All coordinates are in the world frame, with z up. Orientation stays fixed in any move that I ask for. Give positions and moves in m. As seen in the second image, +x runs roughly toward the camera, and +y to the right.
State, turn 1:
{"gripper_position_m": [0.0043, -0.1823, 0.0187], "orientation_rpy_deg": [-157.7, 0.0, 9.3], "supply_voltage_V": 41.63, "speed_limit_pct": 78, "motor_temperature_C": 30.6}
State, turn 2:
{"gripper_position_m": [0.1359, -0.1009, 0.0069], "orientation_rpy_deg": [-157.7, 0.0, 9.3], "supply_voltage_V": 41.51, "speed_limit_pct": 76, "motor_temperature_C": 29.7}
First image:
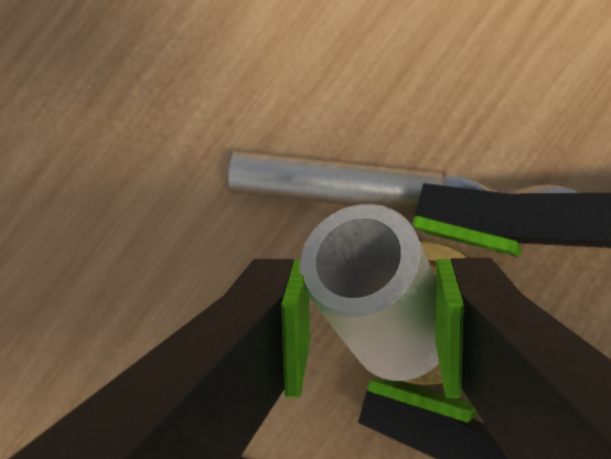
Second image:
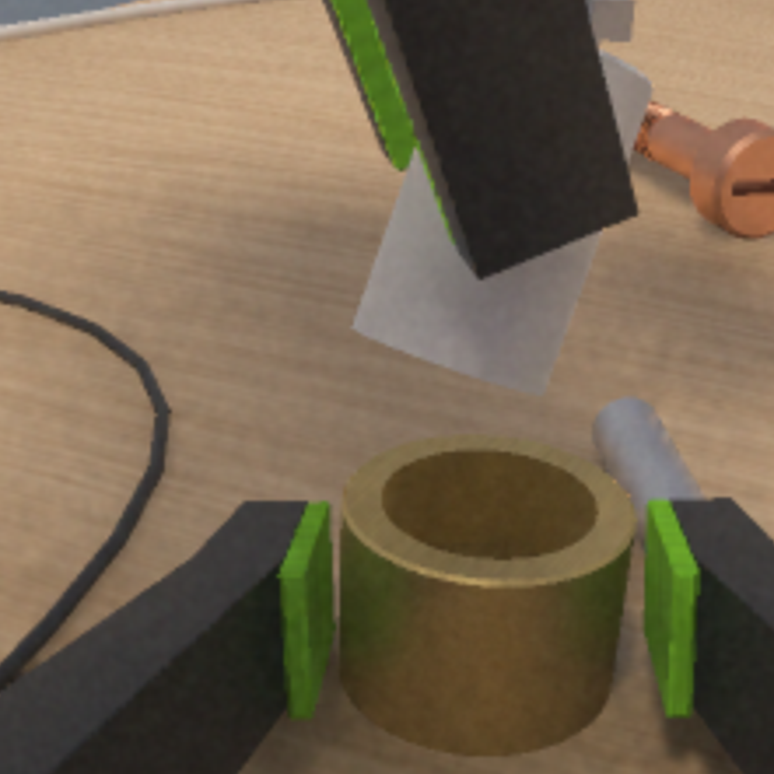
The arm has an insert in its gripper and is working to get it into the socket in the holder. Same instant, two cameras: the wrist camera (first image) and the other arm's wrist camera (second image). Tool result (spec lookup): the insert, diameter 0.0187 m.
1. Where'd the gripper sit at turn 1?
[0.0043, -0.1823, 0.0187]
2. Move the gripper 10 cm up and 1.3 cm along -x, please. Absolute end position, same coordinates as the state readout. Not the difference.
[0.1229, -0.1009, 0.1069]
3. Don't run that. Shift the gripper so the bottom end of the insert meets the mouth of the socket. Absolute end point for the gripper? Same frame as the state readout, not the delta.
[0.1402, -0.0966, -0.0055]
